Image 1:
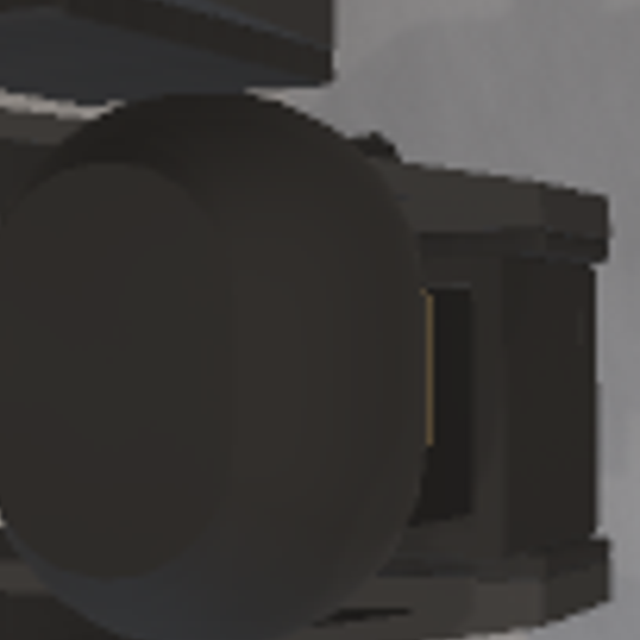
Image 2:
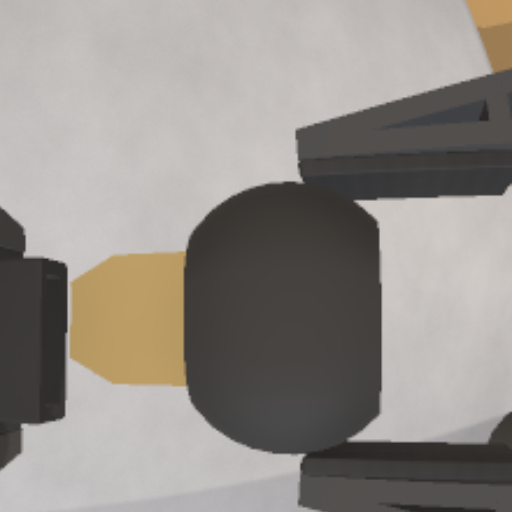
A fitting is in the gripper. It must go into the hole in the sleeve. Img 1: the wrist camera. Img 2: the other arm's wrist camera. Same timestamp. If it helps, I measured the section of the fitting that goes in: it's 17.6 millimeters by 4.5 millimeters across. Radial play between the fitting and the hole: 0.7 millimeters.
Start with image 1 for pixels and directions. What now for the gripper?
Tilt the fitting's rear end 2.4° to the near side, pivoting on its tip. Shift the fitting 3.0 mm toward the bottom of the picture. Then guide it straight in.
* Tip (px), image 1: x=414, y=369
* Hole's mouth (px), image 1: x=437, y=407
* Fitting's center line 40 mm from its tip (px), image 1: x=128, y=370
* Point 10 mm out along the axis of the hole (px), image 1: x=387, y=411
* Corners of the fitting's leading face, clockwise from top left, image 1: x=397, y=298, x=430, y=298, x=431, y=440, x=398, y=440
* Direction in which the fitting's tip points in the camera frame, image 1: [0.56, 0.01, 0.83]
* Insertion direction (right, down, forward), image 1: [0.52, 0.00, 0.85]
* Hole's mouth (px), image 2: x=54, y=340
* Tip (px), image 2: x=74, y=320
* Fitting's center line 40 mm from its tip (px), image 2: x=360, y=317
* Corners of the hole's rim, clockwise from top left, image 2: x=47, y=274, x=62, y=277, x=60, y=404, x=45, y=407
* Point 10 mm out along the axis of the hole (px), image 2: x=119, y=341
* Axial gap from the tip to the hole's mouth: 3.3 mm
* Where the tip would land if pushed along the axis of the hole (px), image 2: x=53, y=320
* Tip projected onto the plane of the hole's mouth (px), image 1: x=430, y=369
